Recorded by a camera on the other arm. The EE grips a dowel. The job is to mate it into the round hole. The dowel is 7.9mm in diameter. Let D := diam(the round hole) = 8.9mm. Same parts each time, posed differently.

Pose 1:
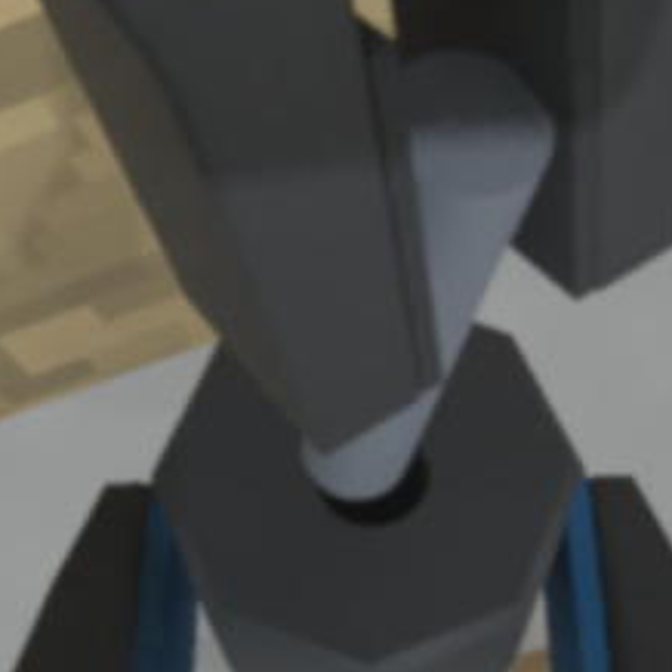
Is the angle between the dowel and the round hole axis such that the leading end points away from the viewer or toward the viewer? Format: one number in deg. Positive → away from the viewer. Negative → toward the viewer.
2

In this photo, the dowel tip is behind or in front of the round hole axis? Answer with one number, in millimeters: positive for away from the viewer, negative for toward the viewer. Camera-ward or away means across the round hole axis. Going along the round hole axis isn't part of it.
-0.6
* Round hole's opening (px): [371, 471]
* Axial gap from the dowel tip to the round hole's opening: 6.1 mm

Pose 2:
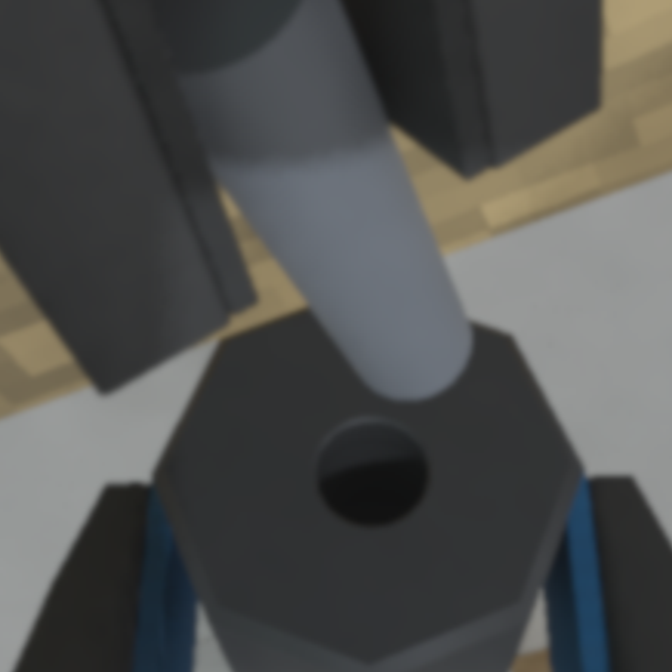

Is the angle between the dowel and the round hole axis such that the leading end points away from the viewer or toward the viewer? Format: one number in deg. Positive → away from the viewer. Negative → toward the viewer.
9

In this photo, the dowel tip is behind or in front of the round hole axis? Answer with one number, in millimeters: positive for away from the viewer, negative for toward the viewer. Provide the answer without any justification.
1.2
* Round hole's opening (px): [371, 471]
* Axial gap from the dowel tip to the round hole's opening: 18.9 mm

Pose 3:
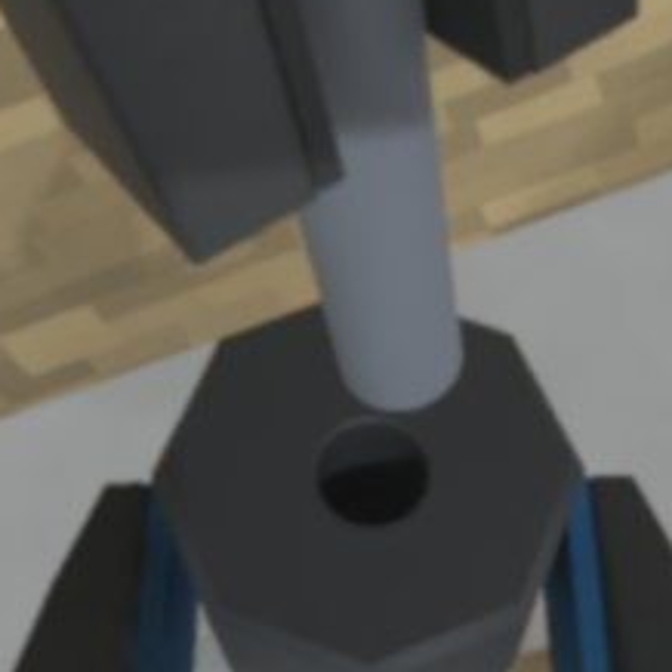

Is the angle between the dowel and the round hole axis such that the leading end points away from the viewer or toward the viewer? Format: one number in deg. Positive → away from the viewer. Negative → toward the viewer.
-3

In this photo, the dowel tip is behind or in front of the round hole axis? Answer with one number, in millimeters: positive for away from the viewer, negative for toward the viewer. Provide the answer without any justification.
0.2
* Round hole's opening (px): [371, 471]
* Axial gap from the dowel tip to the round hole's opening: 18.5 mm

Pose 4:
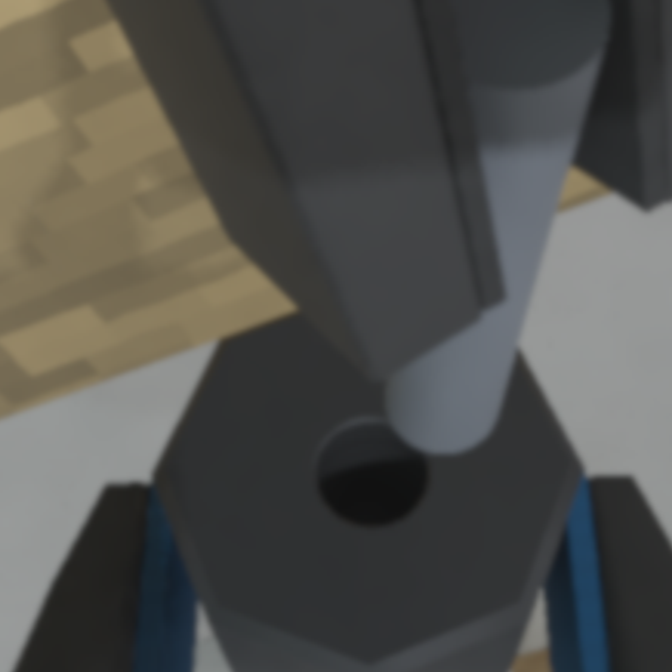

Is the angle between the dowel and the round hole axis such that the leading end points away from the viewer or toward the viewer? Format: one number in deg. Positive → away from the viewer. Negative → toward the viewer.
2

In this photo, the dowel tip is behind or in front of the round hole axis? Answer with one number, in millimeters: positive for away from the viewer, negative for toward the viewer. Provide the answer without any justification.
0.5
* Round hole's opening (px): [371, 471]
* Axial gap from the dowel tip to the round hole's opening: 12.1 mm

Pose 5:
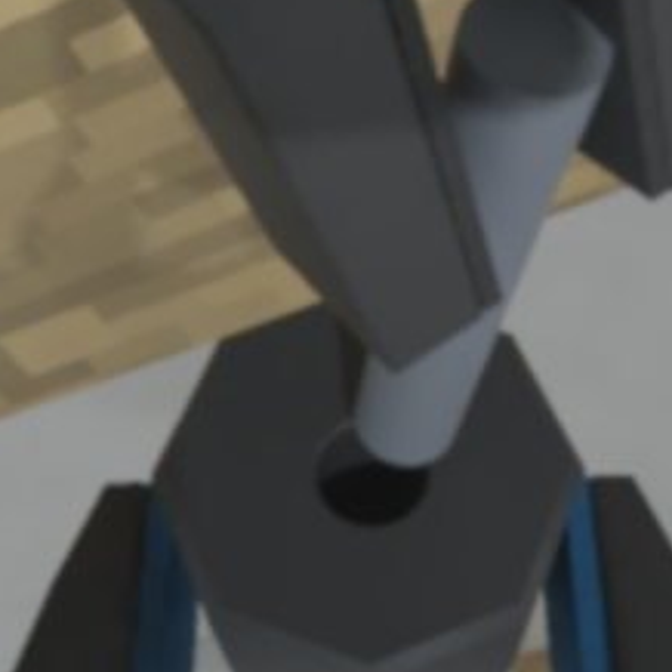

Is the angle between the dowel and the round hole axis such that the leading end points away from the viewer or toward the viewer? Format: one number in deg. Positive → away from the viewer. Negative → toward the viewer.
-4

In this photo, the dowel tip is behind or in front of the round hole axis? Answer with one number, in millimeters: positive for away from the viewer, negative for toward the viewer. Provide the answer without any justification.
3.1
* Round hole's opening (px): [371, 471]
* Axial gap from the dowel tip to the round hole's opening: 3.0 mm

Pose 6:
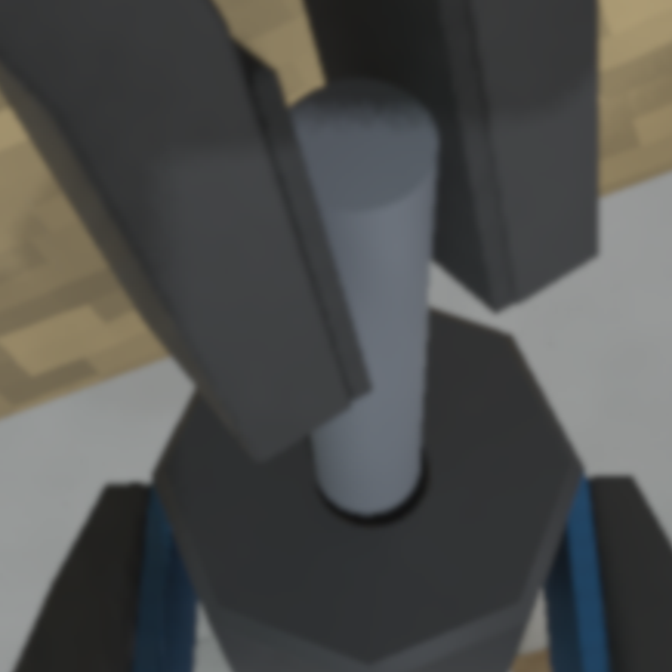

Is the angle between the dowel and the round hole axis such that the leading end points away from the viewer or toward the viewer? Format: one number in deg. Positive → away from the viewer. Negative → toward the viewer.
0

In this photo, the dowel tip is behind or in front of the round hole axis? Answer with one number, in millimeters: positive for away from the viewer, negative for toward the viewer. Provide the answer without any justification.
-0.3
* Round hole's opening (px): [371, 471]
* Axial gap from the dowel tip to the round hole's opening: 2.1 mm

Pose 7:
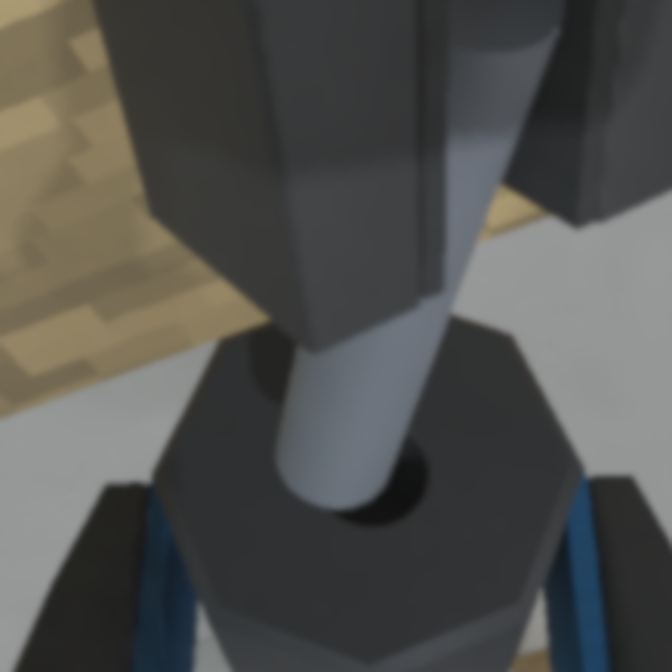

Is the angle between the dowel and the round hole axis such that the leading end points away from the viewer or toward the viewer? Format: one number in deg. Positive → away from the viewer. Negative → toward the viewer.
-7

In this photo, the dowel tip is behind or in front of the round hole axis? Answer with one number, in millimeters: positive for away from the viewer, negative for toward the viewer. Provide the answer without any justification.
-3.8
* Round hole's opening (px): [371, 471]
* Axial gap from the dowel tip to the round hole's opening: 12.0 mm

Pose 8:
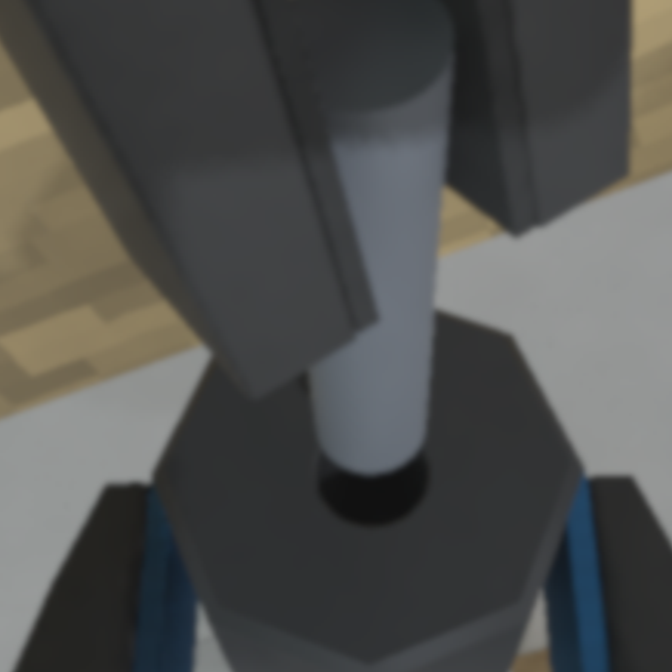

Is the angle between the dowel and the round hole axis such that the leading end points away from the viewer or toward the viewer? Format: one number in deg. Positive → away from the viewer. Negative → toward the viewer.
0

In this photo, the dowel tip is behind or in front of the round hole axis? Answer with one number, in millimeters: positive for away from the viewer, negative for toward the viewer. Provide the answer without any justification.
0.0
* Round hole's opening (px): [371, 471]
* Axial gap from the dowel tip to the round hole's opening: 9.1 mm
